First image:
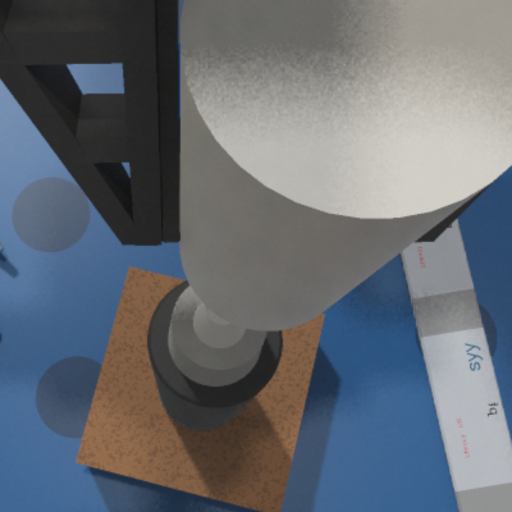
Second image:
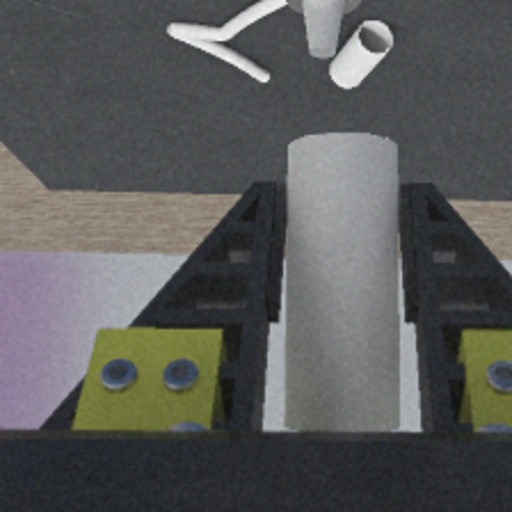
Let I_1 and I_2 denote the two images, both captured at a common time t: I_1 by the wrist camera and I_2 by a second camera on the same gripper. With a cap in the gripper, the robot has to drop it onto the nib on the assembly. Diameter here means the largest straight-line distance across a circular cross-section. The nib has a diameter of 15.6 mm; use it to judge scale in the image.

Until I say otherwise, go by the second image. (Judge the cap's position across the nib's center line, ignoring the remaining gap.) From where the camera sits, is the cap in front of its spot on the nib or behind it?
in front
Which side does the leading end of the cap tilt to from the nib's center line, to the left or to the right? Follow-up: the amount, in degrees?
0°
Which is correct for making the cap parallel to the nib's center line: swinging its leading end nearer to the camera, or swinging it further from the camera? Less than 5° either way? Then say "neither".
neither
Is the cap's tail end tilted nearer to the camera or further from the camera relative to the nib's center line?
Further
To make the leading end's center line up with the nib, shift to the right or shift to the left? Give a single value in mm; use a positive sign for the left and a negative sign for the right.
4
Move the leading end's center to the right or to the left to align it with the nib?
Left
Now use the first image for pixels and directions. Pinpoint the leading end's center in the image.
(266, 245)
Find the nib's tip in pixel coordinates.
(223, 307)
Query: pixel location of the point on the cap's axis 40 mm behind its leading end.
(340, 94)
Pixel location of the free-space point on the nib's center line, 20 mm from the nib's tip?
(233, 270)
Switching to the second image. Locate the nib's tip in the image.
(322, 53)
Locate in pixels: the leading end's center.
(342, 146)
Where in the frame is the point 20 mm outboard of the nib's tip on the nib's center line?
(321, 158)
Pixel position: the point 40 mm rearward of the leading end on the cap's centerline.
(342, 381)
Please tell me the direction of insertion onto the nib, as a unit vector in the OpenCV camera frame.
[0.01, -0.97, 0.23]
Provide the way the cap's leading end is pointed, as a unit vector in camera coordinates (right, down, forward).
[0.00, -0.99, 0.17]
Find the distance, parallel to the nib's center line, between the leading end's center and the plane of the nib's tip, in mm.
19 mm
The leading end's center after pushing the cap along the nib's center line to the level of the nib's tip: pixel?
(343, 46)
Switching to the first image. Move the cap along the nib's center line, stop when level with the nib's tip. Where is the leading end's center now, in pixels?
(251, 284)
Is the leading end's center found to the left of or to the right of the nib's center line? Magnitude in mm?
Right, 4 mm
